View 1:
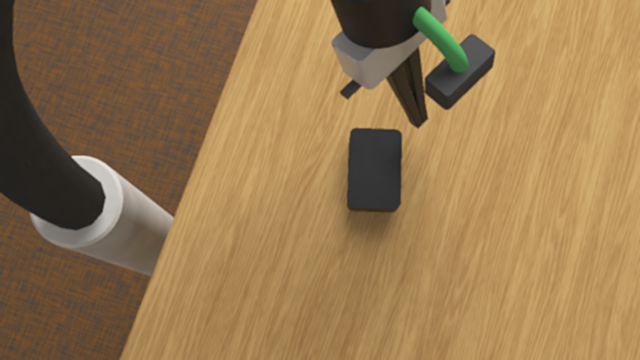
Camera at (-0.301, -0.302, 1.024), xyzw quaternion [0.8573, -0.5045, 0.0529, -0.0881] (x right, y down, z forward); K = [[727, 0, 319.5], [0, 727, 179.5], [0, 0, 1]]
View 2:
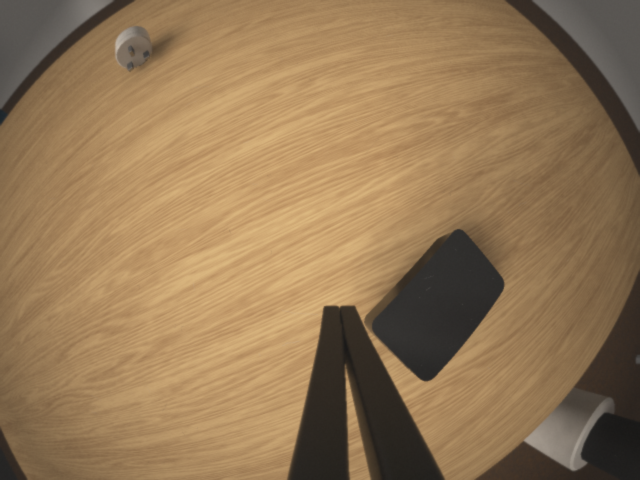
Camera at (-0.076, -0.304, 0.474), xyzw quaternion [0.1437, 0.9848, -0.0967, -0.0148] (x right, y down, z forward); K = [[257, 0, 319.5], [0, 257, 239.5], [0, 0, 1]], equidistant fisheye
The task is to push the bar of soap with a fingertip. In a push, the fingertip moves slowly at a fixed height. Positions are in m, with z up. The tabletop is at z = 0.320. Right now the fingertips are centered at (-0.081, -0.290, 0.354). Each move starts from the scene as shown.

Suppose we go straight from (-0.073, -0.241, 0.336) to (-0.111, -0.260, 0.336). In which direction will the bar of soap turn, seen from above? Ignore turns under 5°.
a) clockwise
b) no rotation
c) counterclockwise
b

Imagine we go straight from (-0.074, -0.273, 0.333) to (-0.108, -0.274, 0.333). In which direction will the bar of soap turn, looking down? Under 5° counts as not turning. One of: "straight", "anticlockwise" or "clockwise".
straight

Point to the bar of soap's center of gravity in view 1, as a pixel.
(374, 170)
